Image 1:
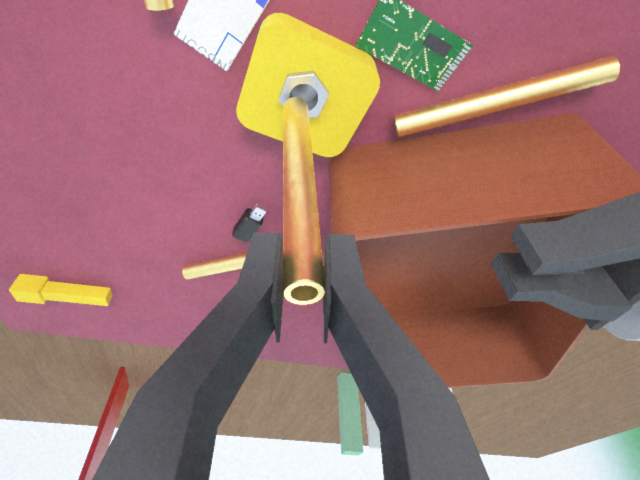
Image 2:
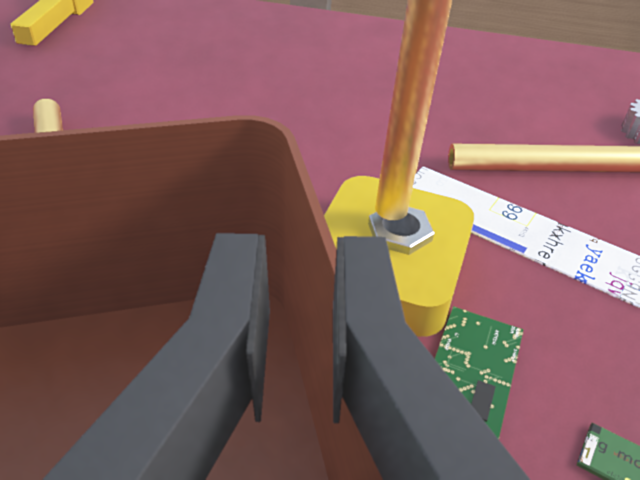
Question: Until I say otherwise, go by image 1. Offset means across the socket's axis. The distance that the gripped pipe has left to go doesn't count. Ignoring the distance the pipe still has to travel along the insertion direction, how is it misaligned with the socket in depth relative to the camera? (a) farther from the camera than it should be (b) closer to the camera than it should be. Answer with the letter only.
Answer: a

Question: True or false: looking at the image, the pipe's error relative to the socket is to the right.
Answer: False

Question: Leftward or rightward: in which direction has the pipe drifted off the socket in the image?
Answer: Leftward

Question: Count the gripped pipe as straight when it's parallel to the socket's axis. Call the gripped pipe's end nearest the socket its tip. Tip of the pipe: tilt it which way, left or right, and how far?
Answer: 3° to the right
